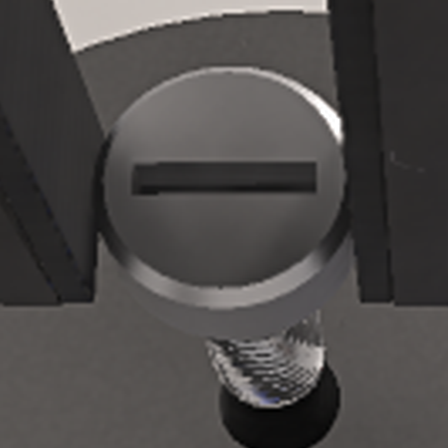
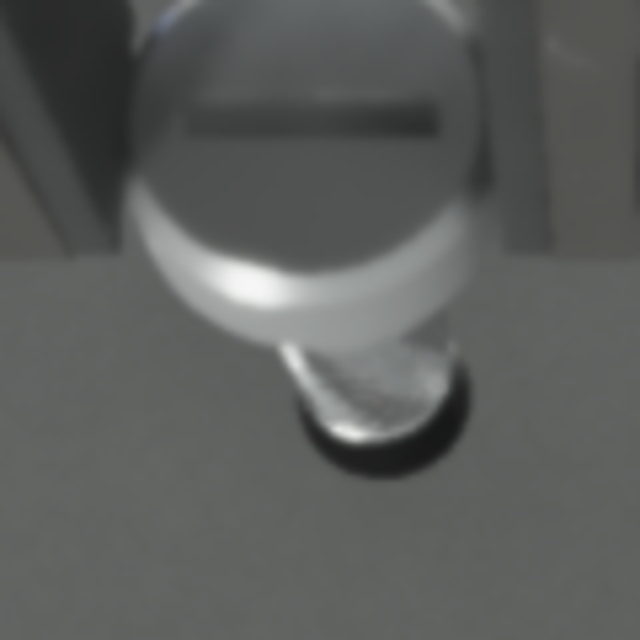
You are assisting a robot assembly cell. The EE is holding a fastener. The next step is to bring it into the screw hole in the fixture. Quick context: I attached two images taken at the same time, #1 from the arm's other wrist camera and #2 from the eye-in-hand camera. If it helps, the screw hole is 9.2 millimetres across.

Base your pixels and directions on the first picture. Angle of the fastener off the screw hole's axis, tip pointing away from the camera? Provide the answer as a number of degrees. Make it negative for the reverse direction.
3

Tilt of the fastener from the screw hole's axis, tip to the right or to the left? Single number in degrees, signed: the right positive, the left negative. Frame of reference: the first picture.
0

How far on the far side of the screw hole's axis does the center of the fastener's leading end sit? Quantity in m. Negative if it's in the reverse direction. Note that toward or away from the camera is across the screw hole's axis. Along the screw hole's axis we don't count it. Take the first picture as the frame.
0.0006
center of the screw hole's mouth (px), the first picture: (279,400)
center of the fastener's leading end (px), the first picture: (270,358)
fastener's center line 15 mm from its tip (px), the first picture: (247,269)
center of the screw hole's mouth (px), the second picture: (384,395)
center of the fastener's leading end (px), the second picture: (374,368)
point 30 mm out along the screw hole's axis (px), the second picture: (325,164)
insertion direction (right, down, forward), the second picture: [-0.01, 0.24, 0.97]
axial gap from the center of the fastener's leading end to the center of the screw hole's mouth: 0.0063 m
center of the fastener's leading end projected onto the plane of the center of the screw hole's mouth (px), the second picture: (384,406)
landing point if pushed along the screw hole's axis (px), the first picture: (279,392)
